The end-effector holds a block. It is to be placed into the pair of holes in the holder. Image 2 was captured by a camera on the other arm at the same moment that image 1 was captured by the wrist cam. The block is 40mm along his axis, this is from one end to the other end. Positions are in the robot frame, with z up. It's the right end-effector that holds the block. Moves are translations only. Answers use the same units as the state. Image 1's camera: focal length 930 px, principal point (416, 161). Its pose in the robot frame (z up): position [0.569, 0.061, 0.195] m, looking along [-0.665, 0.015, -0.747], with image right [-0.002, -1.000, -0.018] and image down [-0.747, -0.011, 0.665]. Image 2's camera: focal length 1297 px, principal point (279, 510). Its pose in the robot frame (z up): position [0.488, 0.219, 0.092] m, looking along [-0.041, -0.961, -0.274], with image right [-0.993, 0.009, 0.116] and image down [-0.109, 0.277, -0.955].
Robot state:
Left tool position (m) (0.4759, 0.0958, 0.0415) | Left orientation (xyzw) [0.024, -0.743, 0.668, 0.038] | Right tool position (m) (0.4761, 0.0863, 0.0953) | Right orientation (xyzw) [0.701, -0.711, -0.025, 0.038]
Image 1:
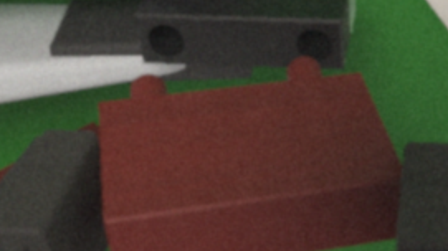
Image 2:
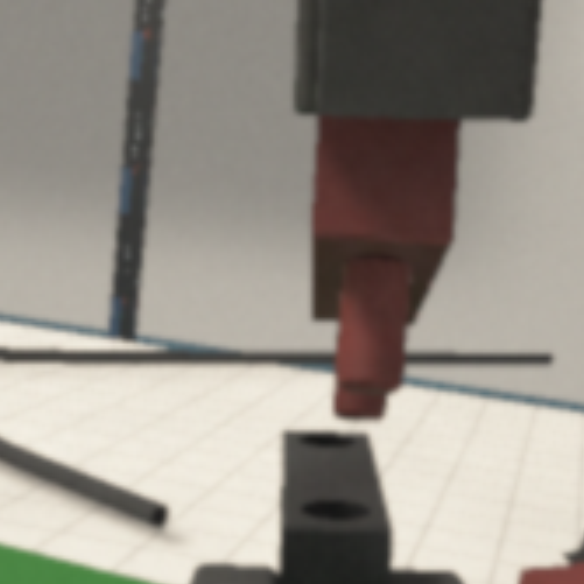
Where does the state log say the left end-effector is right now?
(0.4759, 0.0958, 0.0415)
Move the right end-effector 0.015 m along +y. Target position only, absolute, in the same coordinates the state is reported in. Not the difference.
(0.4761, 0.1013, 0.0953)
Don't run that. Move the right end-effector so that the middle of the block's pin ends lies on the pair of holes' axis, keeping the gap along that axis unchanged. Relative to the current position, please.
(0.0028, -0.0013, -0.0002)
